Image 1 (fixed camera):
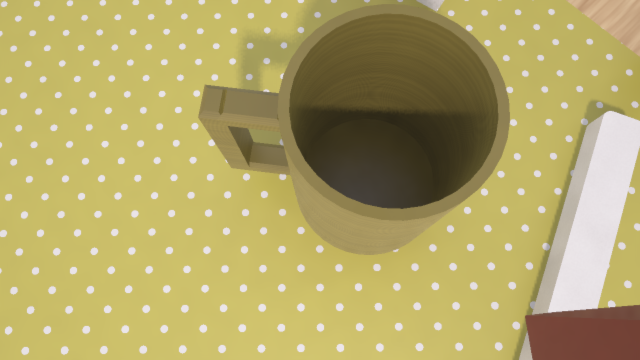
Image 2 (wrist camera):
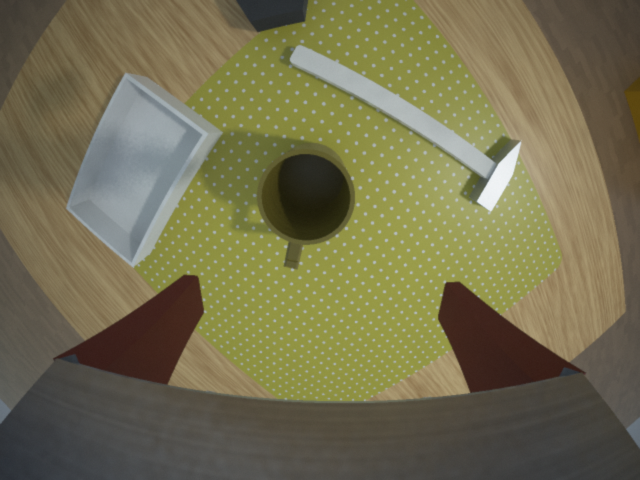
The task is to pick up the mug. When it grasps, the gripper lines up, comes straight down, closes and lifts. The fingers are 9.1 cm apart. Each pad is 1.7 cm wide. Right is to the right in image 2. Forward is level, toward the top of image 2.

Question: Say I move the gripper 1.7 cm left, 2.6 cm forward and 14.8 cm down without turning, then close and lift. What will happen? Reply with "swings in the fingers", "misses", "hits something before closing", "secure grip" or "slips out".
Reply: secure grip
